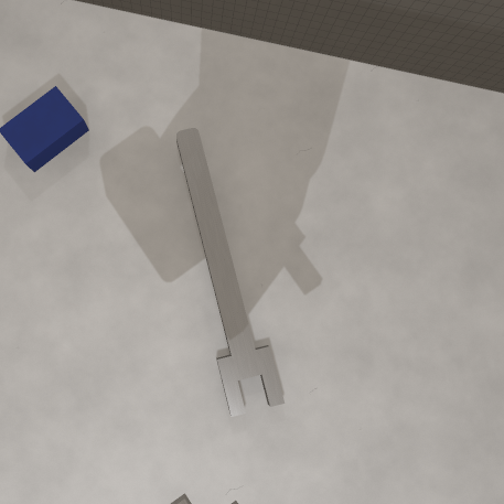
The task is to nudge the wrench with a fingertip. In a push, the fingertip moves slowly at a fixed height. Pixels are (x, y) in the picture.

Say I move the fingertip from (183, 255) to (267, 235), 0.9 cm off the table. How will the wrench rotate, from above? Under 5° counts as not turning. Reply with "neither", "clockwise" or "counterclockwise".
clockwise
